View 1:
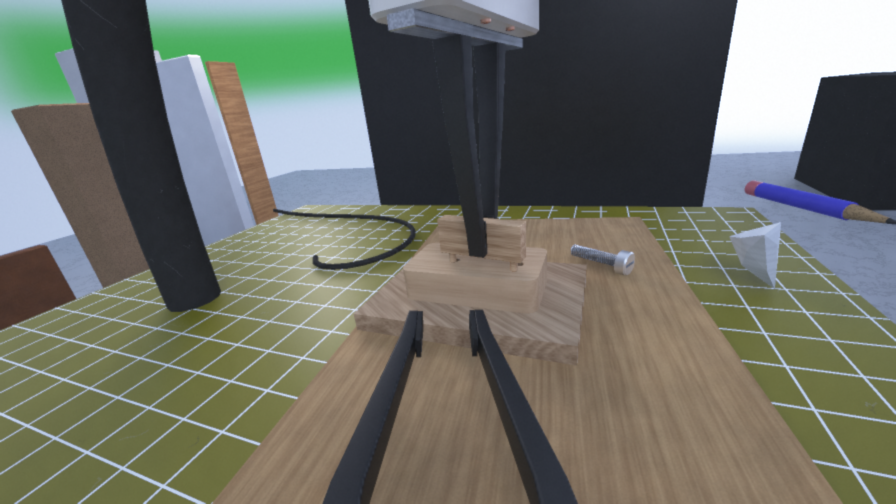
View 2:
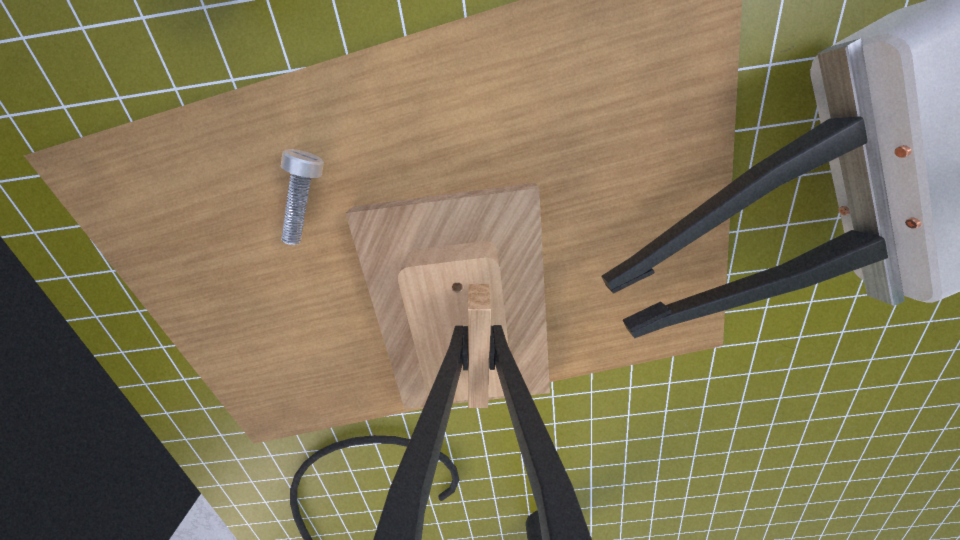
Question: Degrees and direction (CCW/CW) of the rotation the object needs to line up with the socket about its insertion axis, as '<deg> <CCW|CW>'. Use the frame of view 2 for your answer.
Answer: 8 CCW
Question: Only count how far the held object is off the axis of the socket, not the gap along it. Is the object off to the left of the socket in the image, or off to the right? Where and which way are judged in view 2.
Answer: It's off to the right.
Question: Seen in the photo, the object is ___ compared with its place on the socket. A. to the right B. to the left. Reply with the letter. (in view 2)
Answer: A
